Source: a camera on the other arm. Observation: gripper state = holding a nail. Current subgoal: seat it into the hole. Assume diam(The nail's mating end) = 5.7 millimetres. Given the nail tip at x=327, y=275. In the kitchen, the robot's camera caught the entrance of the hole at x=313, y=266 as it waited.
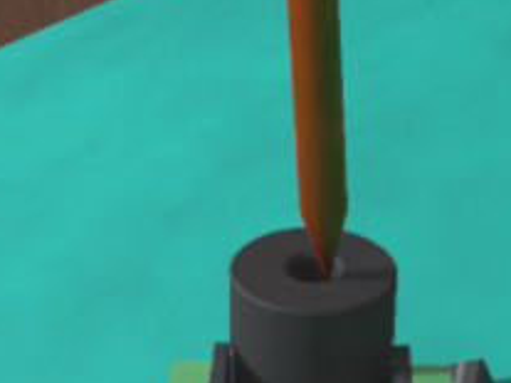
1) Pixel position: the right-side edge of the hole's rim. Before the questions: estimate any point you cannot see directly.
x=339, y=267
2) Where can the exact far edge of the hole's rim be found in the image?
x=314, y=253
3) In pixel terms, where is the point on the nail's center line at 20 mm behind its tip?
x=319, y=119
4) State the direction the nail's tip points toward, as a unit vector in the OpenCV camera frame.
[0.02, 0.87, 0.49]
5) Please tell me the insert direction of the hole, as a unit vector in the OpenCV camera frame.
[-0.05, 0.85, 0.53]
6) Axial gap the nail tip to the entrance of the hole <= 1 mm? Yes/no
Yes
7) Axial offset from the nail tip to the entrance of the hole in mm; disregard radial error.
0 mm
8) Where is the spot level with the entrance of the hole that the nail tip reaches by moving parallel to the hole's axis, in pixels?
x=327, y=276
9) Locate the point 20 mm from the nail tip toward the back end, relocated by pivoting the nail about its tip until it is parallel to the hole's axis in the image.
x=330, y=122
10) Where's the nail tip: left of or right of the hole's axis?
Right
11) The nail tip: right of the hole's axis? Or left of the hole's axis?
Right
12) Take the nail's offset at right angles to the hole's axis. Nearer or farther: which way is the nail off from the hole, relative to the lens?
Nearer
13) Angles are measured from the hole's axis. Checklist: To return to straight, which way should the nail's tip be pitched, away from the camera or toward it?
The tip should be pitched 3° away from the camera.
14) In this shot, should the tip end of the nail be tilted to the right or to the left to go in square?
It should be tilted to the left.
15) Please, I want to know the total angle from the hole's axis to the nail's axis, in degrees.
5 degrees
